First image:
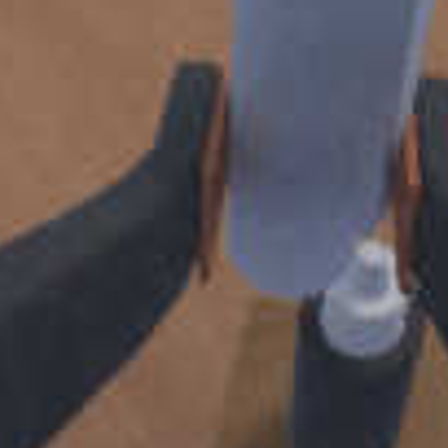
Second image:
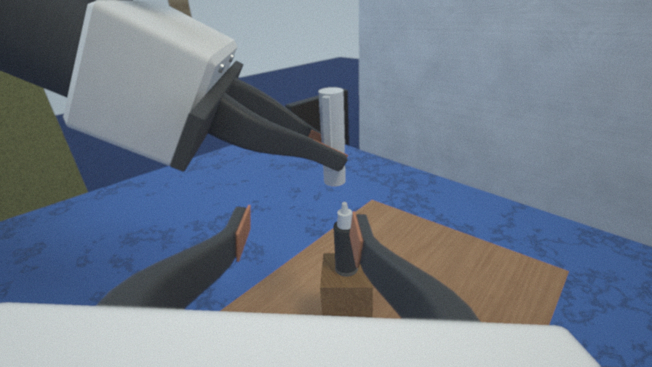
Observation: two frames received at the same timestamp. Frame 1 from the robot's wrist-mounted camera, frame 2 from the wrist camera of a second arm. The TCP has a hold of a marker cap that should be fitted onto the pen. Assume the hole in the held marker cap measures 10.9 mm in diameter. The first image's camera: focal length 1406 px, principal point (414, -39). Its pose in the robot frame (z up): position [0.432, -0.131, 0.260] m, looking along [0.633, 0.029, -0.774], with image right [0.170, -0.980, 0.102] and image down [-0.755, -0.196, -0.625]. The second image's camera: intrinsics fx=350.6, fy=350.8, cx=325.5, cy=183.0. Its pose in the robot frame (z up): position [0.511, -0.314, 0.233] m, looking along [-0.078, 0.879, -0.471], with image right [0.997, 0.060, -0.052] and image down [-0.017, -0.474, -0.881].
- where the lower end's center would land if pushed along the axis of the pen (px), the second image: (335, 196)
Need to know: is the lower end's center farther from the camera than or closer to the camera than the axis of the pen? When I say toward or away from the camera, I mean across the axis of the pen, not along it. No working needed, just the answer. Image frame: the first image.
closer
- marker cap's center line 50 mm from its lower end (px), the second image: (331, 102)
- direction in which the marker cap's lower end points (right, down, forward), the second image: [0.05, 0.87, 0.48]
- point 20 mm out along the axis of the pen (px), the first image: (389, 160)
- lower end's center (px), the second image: (334, 181)
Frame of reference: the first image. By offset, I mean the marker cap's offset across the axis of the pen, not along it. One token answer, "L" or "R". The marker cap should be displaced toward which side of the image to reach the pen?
R
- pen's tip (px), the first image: (373, 253)
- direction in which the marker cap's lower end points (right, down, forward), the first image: [-0.12, 0.63, 0.77]
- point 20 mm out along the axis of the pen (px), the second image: (343, 174)
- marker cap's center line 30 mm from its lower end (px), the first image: (310, 72)
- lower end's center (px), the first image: (292, 238)
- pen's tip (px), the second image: (344, 203)
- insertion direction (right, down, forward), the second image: [0.05, 0.88, 0.47]
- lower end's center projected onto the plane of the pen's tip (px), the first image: (289, 287)
